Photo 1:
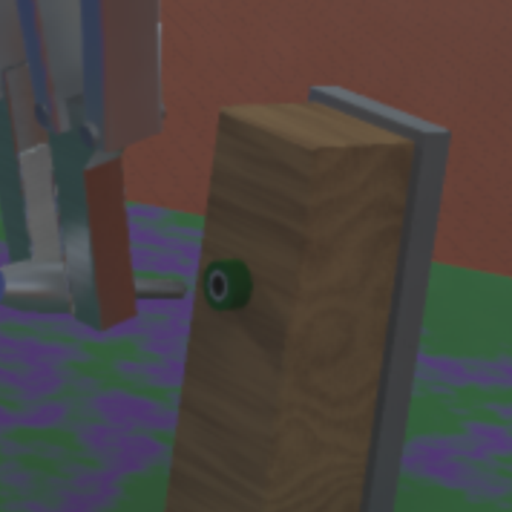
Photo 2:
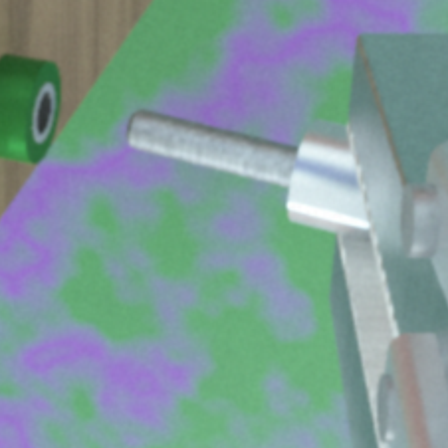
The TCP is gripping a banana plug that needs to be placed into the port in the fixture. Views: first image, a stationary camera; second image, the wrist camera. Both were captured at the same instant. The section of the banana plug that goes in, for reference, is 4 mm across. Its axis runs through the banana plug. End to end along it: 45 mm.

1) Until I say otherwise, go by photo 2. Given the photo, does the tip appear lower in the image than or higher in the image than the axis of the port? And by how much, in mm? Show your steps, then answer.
Tip at [131, 126], port at [43, 112]
Gap along the axis ≈ 9.3 mm
Pushed straight in, it lands at [44, 111]
Its miss has a component of 1.2 px up in the image
Scale that way ≈ 9.91 px/mm
Offset = 1.2 / 9.91 = 0.1 mm
Answer: 0.1 mm higher

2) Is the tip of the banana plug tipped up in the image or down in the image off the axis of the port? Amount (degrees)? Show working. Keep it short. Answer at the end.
Tip at [131, 126]
20 mm back along its center line: [325, 175]
If it were straight, that would be at [330, 161]
The difference has a component of 14.8 px down in the image
At about 10.47 px/mm, that's 14.8 / 10.47 = 1.4 mm
Its back end leans asin(1.4 / 20) = 4° that way, so its tip points up in the image
Answer: 4 deg up
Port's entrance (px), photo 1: [218, 285]
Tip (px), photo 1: [182, 289]
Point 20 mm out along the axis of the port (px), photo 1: [139, 293]
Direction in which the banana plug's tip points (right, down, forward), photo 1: [0.73, 0.09, 0.68]
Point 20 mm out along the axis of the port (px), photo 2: [236, 146]
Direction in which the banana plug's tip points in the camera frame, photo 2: [-0.92, -0.24, 0.32]
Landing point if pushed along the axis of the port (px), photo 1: [218, 286]

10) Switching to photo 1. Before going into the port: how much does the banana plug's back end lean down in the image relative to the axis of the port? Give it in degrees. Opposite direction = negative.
-5
